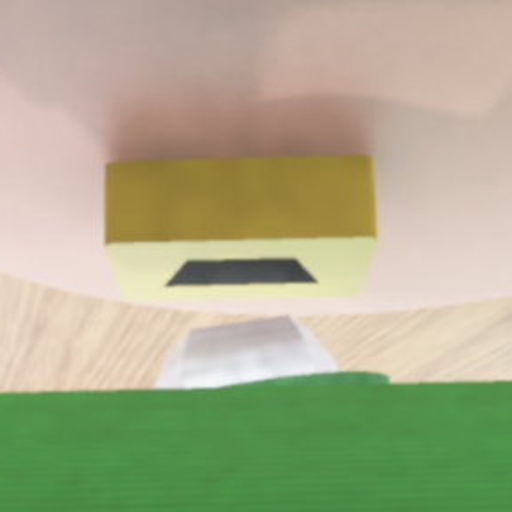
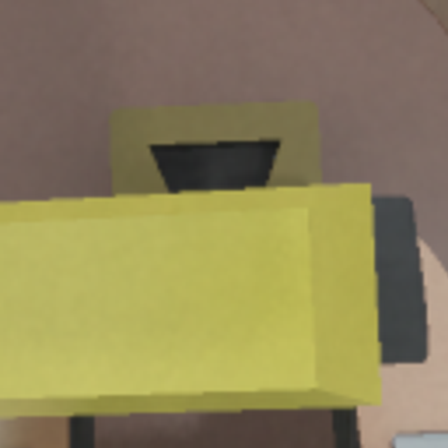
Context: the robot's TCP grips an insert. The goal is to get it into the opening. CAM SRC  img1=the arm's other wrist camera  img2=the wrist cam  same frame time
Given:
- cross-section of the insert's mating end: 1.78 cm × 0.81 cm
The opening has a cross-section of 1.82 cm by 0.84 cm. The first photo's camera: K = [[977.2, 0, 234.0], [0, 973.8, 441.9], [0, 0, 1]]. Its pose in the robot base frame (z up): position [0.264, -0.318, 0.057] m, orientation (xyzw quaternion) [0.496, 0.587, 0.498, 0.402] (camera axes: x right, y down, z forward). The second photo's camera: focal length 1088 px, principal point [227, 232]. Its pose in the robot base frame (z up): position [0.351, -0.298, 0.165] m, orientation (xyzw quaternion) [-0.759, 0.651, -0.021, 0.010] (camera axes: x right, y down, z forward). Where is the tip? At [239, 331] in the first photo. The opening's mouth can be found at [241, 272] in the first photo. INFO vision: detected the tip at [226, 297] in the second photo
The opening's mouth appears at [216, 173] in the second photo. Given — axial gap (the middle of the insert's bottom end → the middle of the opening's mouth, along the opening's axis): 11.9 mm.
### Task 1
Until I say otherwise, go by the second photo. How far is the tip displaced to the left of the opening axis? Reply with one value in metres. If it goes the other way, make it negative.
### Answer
-0.001
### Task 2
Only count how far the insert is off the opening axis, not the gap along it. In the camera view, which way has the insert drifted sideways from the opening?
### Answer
To the right
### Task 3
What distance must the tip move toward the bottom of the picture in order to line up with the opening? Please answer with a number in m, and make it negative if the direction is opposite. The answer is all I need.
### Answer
-0.016
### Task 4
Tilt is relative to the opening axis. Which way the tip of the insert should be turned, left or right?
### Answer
It should be turned to the left.
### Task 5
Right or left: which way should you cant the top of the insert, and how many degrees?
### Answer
Right, 8 degrees
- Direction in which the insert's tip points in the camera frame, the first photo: [-0.16, -0.97, 0.17]
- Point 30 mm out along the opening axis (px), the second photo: [218, 145]
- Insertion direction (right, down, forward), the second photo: [-0.02, 0.04, 1.00]
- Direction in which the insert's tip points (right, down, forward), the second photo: [0.12, 0.05, 0.99]
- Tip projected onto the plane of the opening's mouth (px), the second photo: [224, 295]
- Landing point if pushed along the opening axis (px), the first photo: [236, 211]
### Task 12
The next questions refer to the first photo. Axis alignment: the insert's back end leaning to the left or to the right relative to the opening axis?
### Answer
Right
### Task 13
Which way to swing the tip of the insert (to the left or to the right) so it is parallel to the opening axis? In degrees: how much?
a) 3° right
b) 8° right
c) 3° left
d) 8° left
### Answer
b
